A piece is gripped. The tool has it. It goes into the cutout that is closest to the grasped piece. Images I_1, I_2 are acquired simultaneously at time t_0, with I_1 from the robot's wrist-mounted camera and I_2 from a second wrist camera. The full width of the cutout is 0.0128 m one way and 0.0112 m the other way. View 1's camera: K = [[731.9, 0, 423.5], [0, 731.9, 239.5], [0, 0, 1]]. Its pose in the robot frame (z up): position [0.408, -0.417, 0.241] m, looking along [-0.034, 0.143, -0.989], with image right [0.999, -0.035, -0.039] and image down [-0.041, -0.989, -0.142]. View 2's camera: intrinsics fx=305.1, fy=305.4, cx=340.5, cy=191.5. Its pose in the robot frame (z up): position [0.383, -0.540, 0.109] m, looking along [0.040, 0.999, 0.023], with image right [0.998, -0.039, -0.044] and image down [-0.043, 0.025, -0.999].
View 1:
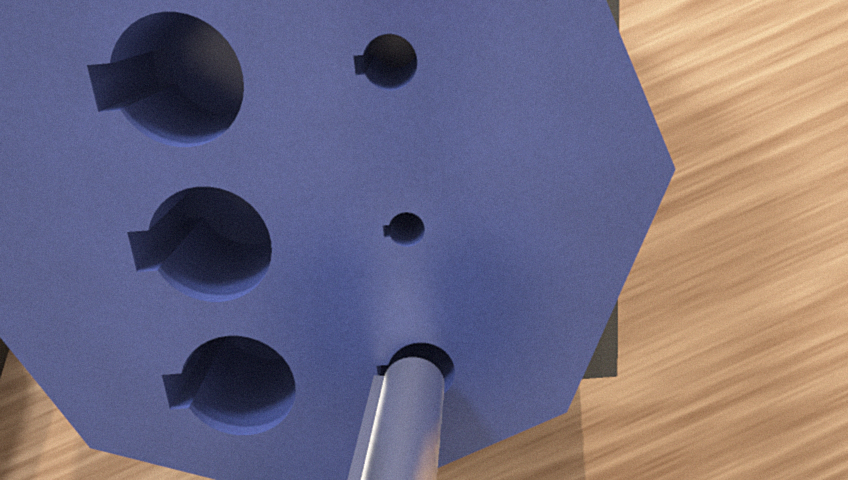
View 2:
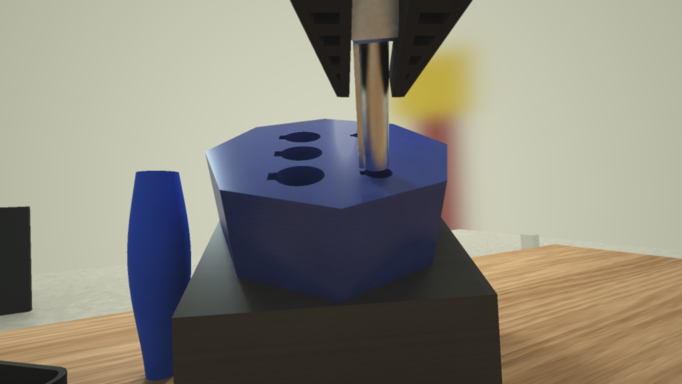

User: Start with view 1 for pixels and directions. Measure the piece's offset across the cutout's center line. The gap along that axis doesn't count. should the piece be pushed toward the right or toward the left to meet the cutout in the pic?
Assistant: toward the right
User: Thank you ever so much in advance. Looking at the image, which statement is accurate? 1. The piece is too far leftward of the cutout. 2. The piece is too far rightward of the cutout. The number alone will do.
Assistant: 1
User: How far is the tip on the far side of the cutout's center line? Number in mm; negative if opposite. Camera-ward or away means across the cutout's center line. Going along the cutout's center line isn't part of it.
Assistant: 0
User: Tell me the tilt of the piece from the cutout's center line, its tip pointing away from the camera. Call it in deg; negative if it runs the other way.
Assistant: -1
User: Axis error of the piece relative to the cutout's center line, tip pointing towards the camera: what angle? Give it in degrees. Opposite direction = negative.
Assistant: 1
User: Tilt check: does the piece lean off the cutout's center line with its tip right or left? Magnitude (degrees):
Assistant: right, 4°
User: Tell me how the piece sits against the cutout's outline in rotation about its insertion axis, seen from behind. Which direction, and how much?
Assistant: Clockwise, 5 degrees
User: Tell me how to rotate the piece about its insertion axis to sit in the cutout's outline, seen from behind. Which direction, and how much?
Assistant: Counterclockwise, 5 degrees
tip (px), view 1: (414, 384)
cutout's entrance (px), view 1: (421, 372)
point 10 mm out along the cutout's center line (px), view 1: (420, 406)
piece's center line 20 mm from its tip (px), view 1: (401, 464)
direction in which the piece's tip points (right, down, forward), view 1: [0.07, -0.36, 0.93]
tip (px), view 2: (375, 166)
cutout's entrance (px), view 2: (378, 172)
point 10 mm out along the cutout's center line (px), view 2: (379, 147)
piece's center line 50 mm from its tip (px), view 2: (372, 16)
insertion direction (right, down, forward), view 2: [0.00, 0.89, 0.46]
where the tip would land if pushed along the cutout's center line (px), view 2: (375, 172)
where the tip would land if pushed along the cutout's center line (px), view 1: (414, 374)
